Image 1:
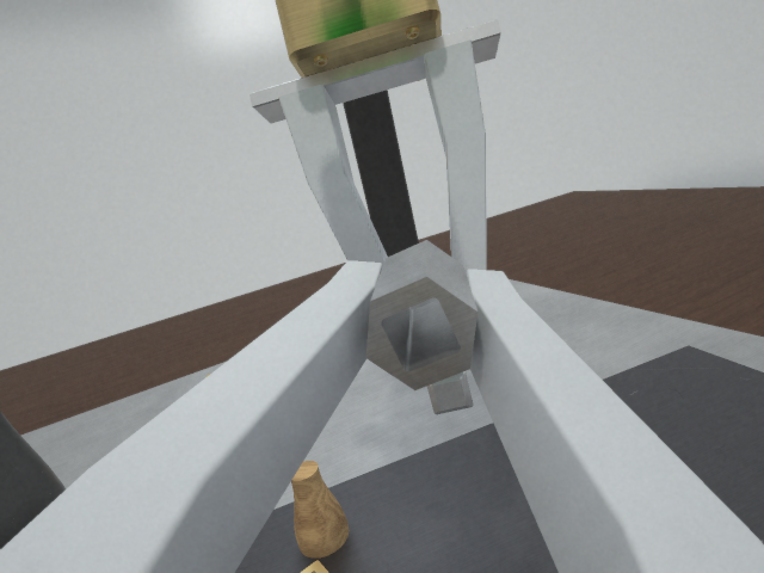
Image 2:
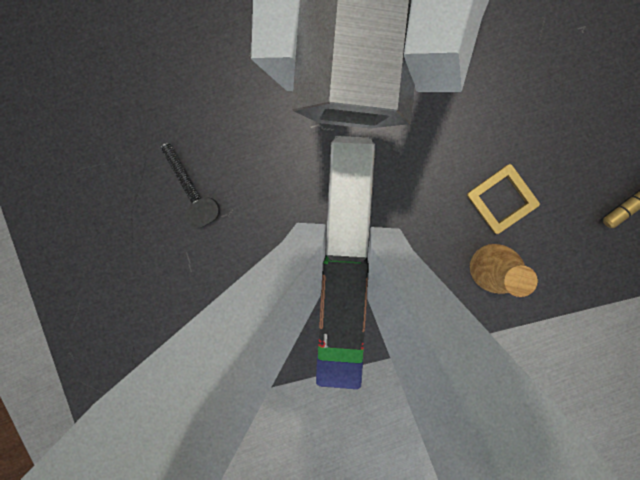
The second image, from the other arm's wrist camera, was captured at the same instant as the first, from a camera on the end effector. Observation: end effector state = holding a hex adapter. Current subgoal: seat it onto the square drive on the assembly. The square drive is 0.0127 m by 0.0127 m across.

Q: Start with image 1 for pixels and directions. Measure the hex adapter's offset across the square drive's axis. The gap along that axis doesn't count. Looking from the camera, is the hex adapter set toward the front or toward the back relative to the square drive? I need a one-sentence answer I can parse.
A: It is set toward the front.
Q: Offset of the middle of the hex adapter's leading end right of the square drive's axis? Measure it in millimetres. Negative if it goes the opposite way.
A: -4.3
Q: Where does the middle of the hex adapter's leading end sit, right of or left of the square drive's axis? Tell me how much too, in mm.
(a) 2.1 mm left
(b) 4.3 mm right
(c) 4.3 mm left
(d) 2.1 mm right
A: c
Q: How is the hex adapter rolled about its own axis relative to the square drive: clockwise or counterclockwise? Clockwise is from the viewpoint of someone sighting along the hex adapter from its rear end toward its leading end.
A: Counterclockwise
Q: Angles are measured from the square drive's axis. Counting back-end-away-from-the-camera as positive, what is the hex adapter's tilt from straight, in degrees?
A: 3 degrees
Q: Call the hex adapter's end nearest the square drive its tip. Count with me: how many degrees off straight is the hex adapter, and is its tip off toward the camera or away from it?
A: 3 degrees, toward the camera.
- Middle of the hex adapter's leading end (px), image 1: (422, 282)
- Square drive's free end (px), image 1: (449, 395)
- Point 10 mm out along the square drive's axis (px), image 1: (452, 411)
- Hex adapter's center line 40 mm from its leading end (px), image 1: (420, 333)
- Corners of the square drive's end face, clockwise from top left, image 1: (429, 384), (462, 376), (470, 407), (437, 414)
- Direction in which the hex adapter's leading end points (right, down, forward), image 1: [0.07, -0.27, 0.96]
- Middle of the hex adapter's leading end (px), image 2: (352, 117)
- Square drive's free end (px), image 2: (353, 138)
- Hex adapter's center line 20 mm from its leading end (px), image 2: (361, 18)
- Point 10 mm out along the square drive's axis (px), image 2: (355, 104)
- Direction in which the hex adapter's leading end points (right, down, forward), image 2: [-0.09, 0.99, 0.11]
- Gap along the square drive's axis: 0.7 mm
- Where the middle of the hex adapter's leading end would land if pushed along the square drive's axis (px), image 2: (352, 121)
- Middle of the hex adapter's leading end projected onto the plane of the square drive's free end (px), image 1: (422, 282)
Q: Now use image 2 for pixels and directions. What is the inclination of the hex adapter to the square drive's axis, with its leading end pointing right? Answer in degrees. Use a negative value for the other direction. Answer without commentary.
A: -2
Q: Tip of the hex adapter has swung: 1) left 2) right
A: 1
